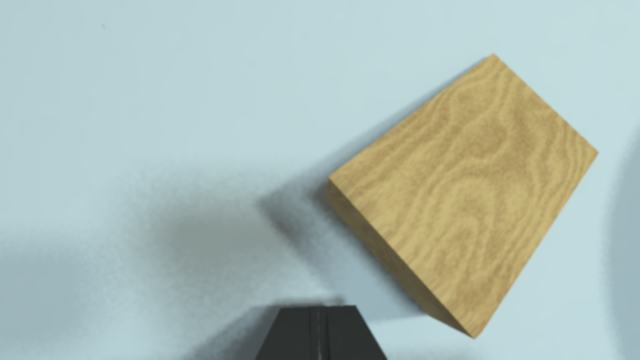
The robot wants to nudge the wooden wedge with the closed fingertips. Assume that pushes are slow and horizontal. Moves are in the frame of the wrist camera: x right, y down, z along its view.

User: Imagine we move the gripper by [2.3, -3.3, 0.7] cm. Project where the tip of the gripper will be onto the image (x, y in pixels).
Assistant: [400, 186]

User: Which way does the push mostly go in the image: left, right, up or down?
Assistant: up

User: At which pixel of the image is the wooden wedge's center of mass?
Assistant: [450, 191]

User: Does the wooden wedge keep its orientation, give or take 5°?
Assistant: No
